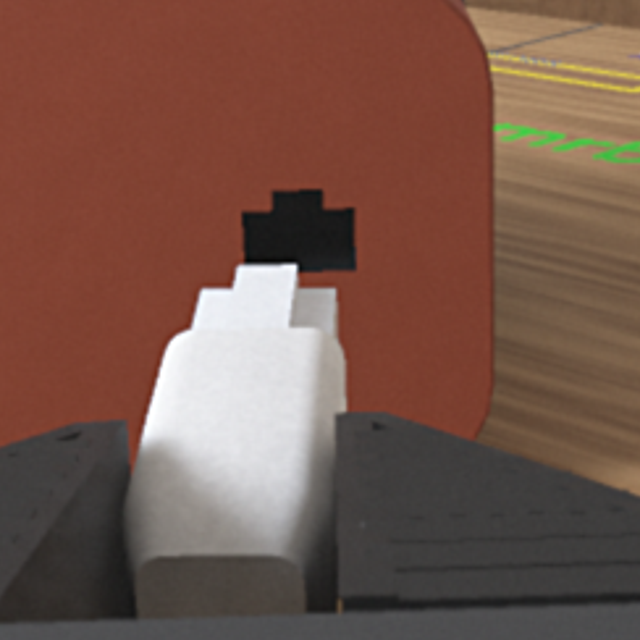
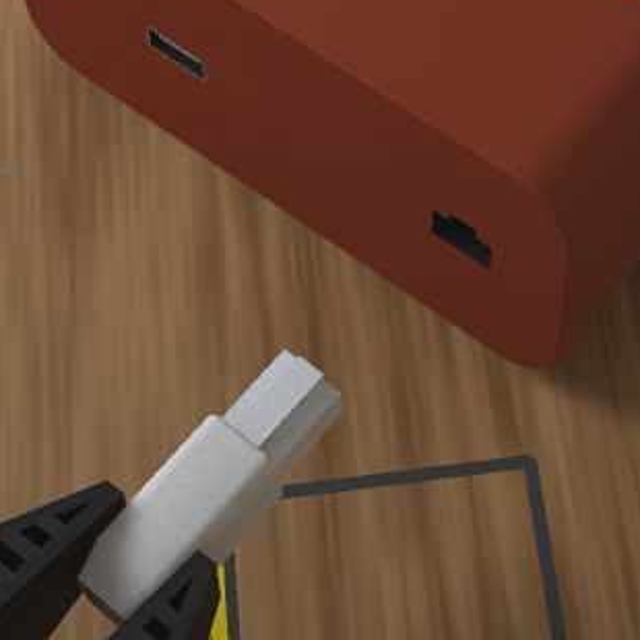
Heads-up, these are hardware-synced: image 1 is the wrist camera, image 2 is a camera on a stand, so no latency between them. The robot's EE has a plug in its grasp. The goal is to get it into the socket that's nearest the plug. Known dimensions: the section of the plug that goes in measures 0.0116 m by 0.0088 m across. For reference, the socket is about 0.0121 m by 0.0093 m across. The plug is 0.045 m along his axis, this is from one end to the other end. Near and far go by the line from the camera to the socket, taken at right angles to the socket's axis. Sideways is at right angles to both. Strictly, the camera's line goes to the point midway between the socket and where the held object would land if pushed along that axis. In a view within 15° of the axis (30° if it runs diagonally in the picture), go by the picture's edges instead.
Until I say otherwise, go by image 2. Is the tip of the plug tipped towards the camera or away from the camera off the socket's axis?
Towards
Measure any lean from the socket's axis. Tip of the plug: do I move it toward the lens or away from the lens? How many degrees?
Away from the lens, 6°
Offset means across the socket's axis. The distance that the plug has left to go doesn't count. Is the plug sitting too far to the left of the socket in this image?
Yes
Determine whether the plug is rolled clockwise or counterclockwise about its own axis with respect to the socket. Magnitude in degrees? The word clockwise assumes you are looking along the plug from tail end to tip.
0°
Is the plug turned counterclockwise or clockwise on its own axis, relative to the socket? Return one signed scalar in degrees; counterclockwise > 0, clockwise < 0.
0
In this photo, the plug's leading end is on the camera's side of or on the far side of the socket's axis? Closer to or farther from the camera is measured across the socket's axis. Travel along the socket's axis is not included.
Camera's side
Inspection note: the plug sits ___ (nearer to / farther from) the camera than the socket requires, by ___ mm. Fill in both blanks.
Nearer to, 2.8 mm
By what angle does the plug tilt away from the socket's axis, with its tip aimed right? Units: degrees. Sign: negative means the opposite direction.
1
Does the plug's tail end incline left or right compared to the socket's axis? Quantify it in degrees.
Left, 1°
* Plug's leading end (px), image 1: [270, 322]
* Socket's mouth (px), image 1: [299, 241]
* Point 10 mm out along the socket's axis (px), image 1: [298, 270]
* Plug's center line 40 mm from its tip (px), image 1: [229, 580]
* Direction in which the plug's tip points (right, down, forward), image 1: [0.05, -0.41, 0.91]
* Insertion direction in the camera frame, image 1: [0.00, -0.33, 0.94]
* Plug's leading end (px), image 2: [315, 378]
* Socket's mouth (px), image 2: [461, 240]
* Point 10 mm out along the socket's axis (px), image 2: [424, 282]
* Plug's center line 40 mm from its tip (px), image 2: [131, 582]
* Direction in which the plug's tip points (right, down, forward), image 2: [0.62, -0.62, 0.48]
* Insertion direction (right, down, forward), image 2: [0.58, -0.59, 0.57]
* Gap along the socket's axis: 3.54 cm
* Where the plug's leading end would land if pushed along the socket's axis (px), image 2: [451, 221]
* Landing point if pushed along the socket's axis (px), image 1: [278, 208]
